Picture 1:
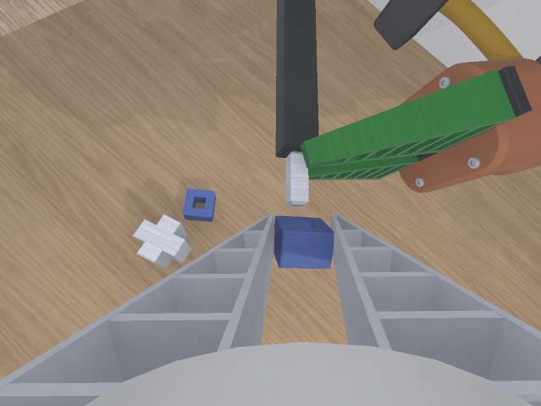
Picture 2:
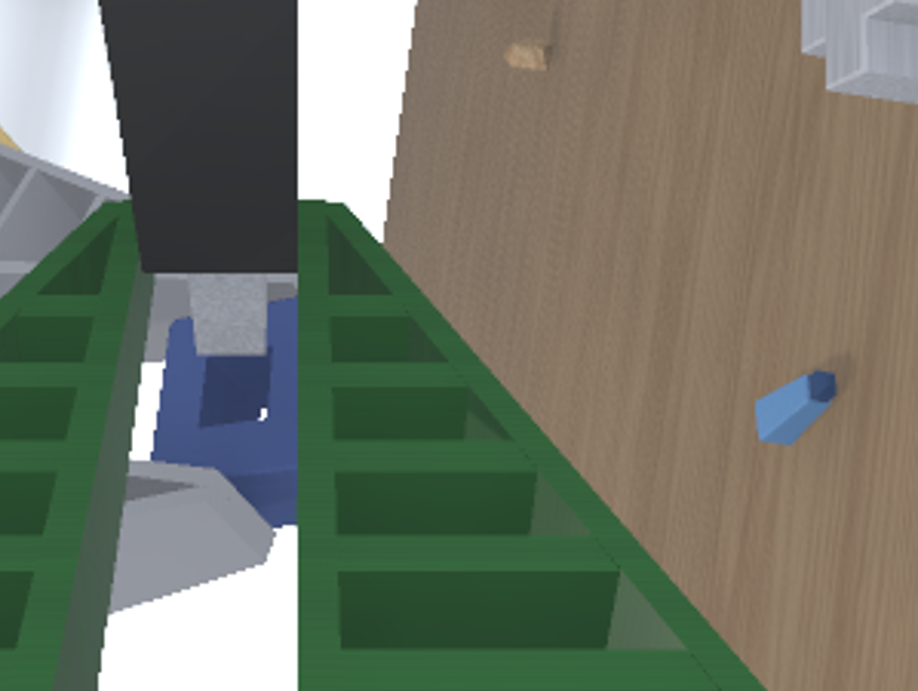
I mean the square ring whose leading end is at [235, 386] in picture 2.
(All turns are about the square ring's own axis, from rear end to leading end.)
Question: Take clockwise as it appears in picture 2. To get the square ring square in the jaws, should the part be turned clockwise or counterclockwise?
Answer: Clockwise
